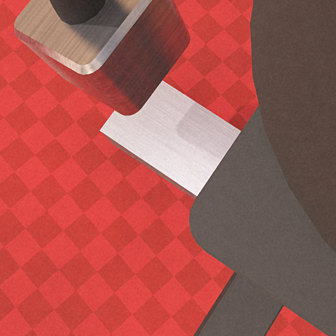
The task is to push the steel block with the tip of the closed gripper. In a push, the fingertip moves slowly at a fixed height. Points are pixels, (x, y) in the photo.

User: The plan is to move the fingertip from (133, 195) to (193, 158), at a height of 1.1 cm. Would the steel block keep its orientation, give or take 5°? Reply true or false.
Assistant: false
